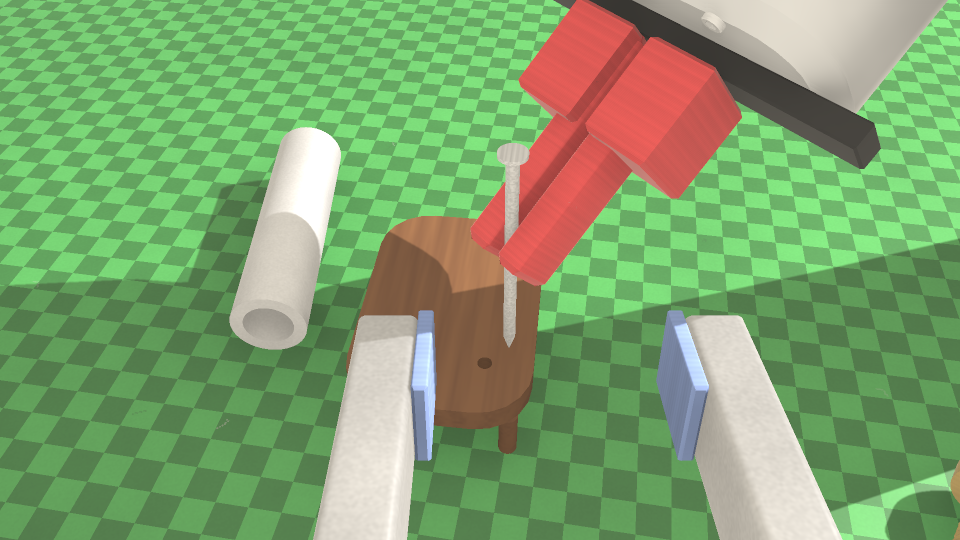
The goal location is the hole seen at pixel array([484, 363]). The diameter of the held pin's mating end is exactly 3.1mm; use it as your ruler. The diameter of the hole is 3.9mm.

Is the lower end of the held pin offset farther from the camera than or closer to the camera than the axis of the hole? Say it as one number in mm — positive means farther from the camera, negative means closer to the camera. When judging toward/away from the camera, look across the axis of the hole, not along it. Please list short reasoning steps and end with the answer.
Tip at [509, 346], hole at [484, 363]
Gap along the axis ≈ 0.2 mm
Pushed straight in, it lands at [509, 347]
Its miss has a component of 16.4 px farther from the camera
Scale that way ≈ 2.95 px/mm
Offset = 16.4 / 2.95 = 5.6 mm
Answer: 5.6
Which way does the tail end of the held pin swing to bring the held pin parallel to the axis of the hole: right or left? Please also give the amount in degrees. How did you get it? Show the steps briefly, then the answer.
Tip at [509, 346]
50 mm back along its center line: [512, 201]
If it were straight, that would be at [514, 202]
The difference has a component of 2.2 px left
At about 4.5 px/mm, that's 2.2 / 4.5 = 0.5 mm
Its tail end leans asin(0.5 / 50) = 1° that way, so its tip points right
Answer: Right, 1°
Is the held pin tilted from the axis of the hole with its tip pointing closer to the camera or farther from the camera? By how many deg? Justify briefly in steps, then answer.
Tip at [509, 346]
50 mm back along its center line: [512, 201]
If it were straight, that would be at [514, 202]
The difference has a component of 1.6 px farther from the camera
At about 2.89 px/mm, that's 1.6 / 2.89 = 0.6 mm
Its tail end leans asin(0.6 / 50) = 1° that way, so its tip points closer to the camera
Answer: Closer, 1°
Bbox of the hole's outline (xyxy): [477, 357, 492, 368]
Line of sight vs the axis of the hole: 38°
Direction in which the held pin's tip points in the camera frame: [0.01, 0.72, 0.70]
